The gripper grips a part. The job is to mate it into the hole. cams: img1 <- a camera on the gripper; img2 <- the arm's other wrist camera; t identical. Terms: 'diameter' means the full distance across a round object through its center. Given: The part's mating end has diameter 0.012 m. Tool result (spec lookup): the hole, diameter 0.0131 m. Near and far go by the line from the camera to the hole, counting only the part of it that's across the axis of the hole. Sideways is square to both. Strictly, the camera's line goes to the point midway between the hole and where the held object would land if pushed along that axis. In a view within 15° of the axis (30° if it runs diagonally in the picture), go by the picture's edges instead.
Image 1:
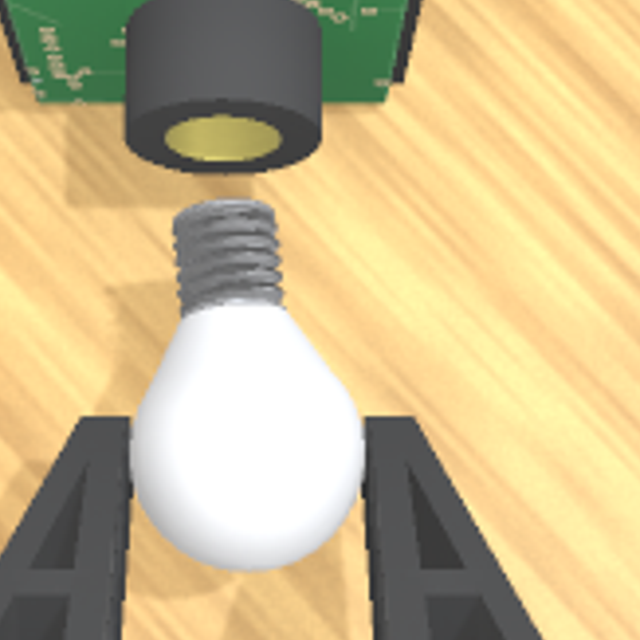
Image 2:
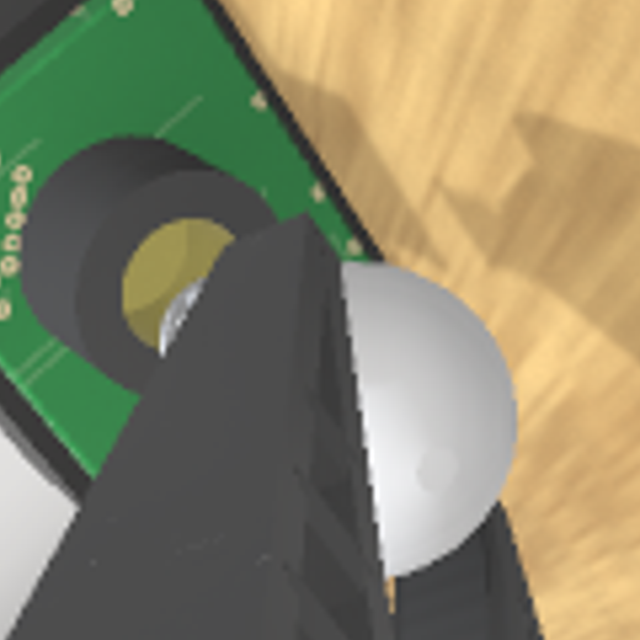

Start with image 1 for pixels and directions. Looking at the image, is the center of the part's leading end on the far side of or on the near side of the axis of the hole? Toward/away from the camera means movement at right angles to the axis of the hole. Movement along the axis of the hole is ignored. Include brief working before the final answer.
Image 1: leading end at (223, 216), hole at (223, 139)
Image 2: leading end at (216, 335), hole at (184, 285)
Let g be the gap along the axis, d the offset away from image 1's camera, and s the offset to the right in image 1
s ≈ 0.1 mm
In image 1 it looks 8.3 mm out along the axis: 0.93 g + 0.38 d = 8.3
In image 2 it looks 2.2 mm across the axis (down is positive): -0.95 d - 0.32 s = 2.2
Solving: g = 9.9 mm, d = -2.3 mm
Final answer: near side
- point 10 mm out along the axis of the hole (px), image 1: (222, 224)
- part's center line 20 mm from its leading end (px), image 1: (241, 391)
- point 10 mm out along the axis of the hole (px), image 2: (236, 319)
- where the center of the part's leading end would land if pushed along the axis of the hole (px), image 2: (166, 301)
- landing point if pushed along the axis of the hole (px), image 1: (223, 131)
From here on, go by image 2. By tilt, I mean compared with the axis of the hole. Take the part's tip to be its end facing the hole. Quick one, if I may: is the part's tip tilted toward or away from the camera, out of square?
Away
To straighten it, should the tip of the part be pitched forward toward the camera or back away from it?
The tip should be pitched forward toward the camera.
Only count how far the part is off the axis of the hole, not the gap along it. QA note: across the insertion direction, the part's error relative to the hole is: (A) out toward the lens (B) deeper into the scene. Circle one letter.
A
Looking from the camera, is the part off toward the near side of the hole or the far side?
Near side
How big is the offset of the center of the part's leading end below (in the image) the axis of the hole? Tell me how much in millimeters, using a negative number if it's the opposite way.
+2.2
